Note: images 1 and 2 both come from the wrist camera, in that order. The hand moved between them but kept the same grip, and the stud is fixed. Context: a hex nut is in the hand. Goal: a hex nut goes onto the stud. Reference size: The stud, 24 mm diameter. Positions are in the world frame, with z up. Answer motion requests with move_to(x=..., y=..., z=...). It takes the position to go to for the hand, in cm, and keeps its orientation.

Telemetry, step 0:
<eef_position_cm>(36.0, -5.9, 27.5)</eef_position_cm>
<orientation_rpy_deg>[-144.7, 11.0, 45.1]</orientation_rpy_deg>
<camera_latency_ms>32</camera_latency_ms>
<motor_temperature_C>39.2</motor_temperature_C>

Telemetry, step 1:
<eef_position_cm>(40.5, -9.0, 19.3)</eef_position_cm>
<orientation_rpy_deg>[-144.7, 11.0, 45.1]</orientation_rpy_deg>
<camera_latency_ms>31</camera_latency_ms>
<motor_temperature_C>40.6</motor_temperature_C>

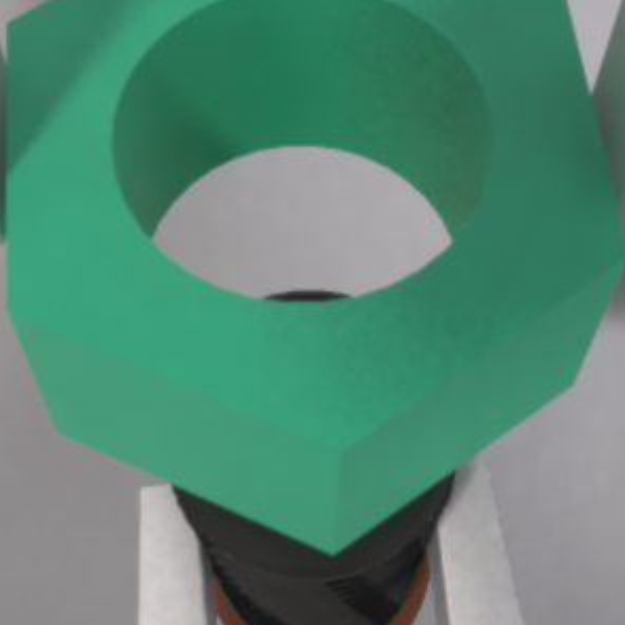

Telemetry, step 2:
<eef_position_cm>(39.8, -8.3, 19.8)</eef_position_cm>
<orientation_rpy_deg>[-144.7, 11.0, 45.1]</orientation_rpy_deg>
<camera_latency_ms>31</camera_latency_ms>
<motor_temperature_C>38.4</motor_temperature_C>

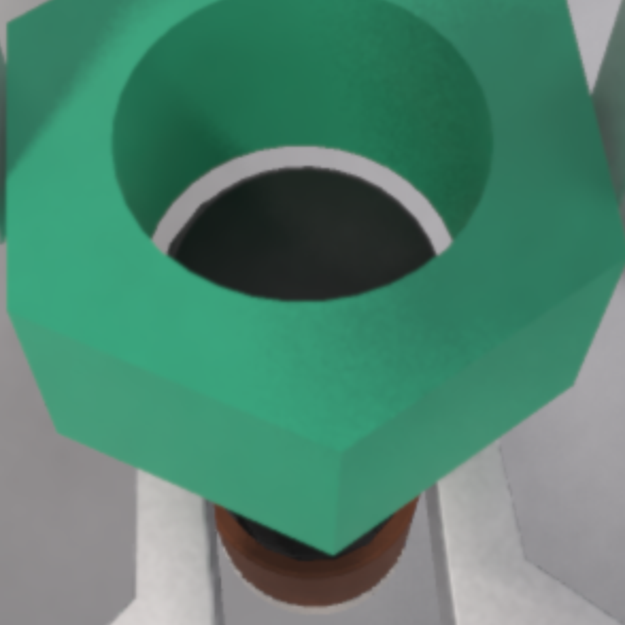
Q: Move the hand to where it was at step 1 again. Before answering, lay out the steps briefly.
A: Now at (39.8, -8.3, 19.8)
Move by (0.7, -0.7, -0.5)
x: 39.8 + 0.7 = 40.5
y: -8.3 - 0.7 = -9.0
z: 19.8 - 0.5 = 19.3
=> move_to(x=40.5, y=-9.0, z=19.3)
